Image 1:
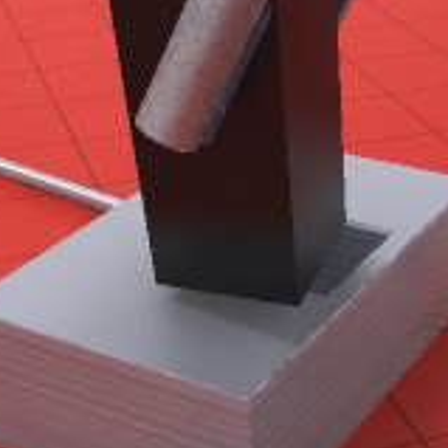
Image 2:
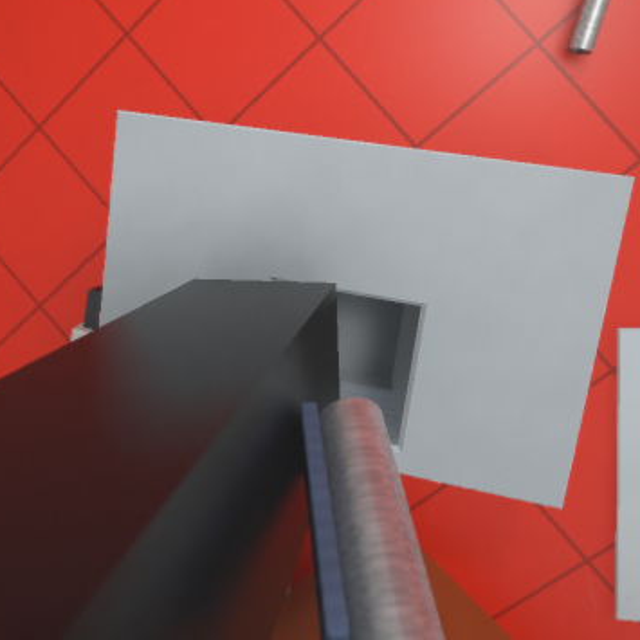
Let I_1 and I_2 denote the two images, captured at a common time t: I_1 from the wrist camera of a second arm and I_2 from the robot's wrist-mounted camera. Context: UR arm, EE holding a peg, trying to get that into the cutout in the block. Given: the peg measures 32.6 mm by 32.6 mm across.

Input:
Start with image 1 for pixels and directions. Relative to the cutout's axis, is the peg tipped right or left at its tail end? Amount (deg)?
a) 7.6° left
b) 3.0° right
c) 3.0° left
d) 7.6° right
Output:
c
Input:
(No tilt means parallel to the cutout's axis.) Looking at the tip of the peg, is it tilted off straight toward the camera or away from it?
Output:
Away
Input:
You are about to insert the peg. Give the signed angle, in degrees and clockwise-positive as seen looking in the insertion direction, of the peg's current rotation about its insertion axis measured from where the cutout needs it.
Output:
-10.0°
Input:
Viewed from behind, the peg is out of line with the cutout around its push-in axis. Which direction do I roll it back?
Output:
Clockwise
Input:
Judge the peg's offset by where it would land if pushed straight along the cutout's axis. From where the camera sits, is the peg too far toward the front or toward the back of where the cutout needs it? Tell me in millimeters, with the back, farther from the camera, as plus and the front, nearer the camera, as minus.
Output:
-12.3 mm
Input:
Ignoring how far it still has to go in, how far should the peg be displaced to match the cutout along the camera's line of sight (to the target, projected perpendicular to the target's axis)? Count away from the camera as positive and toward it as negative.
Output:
+12.3 mm
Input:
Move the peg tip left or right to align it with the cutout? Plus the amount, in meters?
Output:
0.0094 m right
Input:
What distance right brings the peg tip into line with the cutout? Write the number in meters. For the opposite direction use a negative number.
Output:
0.0094
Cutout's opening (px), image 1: (295, 245)
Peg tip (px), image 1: (253, 252)
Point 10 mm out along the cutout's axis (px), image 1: (294, 206)
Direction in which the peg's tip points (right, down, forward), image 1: [0.08, 0.79, 0.61]
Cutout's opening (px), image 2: (335, 364)
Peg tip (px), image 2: (265, 353)
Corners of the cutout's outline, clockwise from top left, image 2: (272, 281), (421, 307), (397, 448), (255, 418)
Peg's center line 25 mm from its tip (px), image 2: (218, 408)
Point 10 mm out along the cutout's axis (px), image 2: (331, 385)
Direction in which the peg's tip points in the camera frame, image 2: [0.27, -0.10, 0.96]
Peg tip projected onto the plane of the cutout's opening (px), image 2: (270, 345)
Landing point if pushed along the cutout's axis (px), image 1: (254, 272)
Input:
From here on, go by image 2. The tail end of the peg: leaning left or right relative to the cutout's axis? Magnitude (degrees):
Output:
6.5° left
